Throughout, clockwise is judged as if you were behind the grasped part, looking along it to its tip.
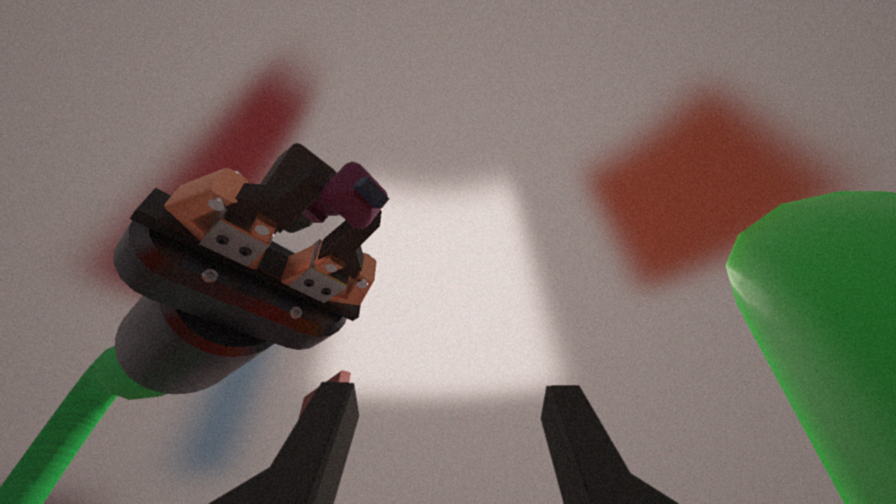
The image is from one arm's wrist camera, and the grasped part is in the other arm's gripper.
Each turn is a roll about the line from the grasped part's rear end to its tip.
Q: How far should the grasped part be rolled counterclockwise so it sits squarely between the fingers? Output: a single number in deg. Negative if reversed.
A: -9
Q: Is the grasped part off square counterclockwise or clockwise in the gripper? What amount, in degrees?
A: counterclockwise, 9°
